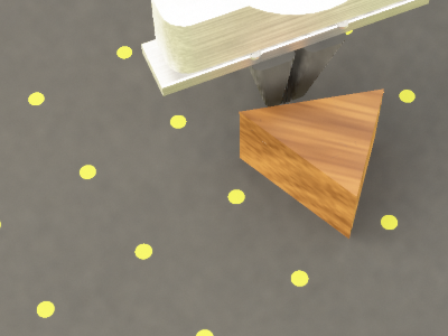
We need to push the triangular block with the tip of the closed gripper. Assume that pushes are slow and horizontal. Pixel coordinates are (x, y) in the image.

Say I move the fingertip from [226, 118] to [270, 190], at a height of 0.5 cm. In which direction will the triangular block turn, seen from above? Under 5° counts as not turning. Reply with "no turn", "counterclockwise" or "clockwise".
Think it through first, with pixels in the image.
In the image, it goes mostly down.
The center of mass is at [323, 154]. Projected to the push's height, it's at [321, 170].
The push's line passes left of the center of mass.
Pushing down, left of the center of mass, turns it counterclockwise.
Answer: counterclockwise
